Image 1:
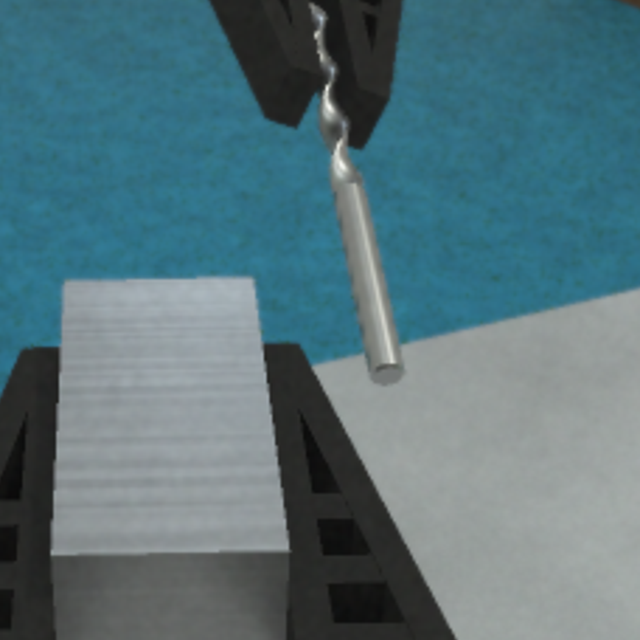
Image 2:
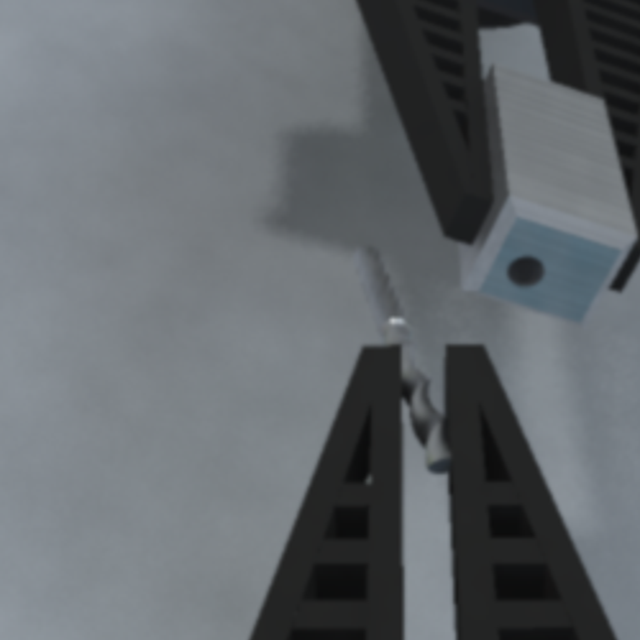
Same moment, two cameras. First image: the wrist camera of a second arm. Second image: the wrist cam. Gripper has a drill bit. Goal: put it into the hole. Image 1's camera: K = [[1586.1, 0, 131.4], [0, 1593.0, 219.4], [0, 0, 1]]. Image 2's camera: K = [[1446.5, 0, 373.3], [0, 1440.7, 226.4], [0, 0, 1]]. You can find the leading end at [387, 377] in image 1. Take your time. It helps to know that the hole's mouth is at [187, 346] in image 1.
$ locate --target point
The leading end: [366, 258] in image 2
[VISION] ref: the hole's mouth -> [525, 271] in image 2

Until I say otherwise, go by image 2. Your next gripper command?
Tilt the drill bit's tail end 9° left and 14° farther from the camera, pivoting on its leading end. Move the drill bit 20 mm right and 4 mm farther from the camera. Then slide it straight in.
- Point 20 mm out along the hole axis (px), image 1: [180, 238]
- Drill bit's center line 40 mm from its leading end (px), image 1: [329, 99]
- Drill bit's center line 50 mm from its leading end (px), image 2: [435, 435]
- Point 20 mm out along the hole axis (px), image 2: [538, 369]
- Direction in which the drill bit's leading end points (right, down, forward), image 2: [-0.14, -0.32, 0.94]
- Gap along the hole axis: 1 mm
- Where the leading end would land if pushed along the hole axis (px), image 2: [366, 254]
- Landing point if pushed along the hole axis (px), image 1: [389, 381]
